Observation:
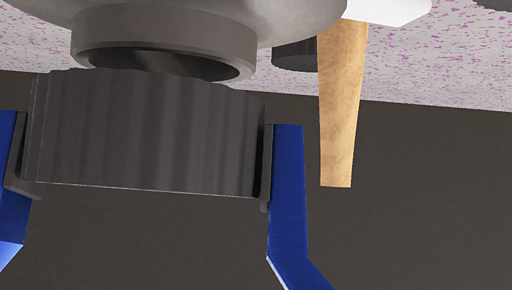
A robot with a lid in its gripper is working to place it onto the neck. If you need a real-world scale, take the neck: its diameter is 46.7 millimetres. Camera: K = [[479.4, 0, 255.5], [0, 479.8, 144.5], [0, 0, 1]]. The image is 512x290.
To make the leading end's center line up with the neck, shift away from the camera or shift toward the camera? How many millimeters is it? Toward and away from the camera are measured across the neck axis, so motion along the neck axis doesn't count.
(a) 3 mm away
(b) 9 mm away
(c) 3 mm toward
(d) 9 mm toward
b

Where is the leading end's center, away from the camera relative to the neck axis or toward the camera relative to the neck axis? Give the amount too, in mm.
Toward, 9 mm

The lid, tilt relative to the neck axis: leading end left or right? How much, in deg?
Right, 2°

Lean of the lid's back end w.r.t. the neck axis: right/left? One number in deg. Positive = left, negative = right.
2

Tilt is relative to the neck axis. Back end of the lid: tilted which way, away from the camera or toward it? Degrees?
Toward the camera, 4°

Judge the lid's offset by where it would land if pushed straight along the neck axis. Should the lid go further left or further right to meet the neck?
right

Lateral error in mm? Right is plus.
-2 mm

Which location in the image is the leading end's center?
(155, 99)

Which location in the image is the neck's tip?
(166, 68)

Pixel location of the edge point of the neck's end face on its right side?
(250, 76)

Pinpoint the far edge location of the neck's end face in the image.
(164, 82)

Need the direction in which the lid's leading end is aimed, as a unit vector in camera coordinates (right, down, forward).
[0.07, -0.99, 0.11]

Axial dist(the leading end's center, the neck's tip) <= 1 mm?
No

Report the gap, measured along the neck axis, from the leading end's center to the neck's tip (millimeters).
9 mm

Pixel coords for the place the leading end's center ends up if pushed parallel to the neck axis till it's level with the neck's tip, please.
(157, 60)

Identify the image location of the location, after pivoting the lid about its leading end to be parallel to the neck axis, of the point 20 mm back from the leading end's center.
(150, 183)

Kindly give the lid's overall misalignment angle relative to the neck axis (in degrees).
4°
